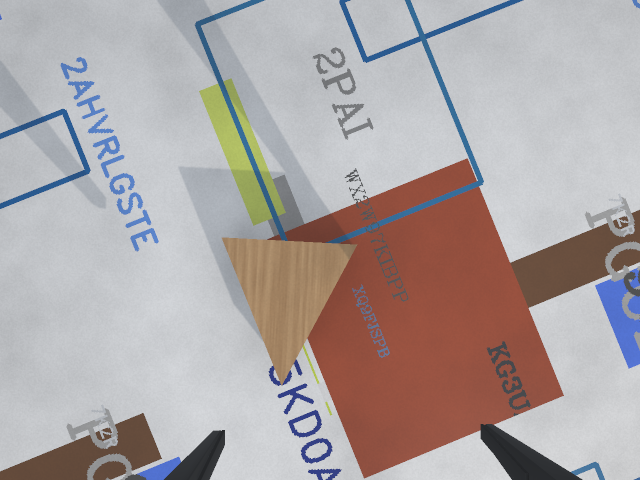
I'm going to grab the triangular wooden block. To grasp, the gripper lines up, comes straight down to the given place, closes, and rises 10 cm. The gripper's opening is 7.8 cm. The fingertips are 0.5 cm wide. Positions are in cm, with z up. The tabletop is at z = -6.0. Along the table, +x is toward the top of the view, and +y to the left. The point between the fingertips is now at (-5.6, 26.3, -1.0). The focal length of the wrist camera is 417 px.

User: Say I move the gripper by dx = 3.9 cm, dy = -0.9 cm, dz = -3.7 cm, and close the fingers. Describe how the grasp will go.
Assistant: A finger hits the triangular wooden block on the way in.
